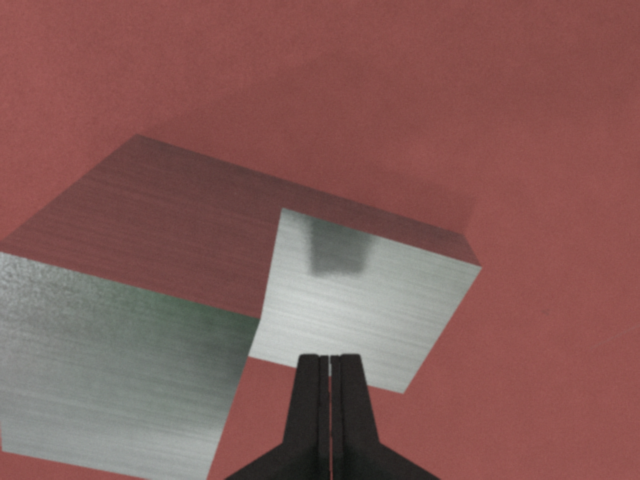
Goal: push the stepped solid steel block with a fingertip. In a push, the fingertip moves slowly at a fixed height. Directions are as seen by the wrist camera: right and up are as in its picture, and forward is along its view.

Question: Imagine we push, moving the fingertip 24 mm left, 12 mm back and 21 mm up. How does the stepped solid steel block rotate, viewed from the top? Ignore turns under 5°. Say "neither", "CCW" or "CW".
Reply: CCW

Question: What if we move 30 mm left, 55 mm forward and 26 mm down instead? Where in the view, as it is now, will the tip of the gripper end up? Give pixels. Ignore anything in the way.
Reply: (243, 403)

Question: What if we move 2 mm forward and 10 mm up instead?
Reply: (329, 333)

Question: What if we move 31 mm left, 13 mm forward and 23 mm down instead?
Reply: (209, 450)

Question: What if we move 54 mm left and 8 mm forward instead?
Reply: (113, 367)
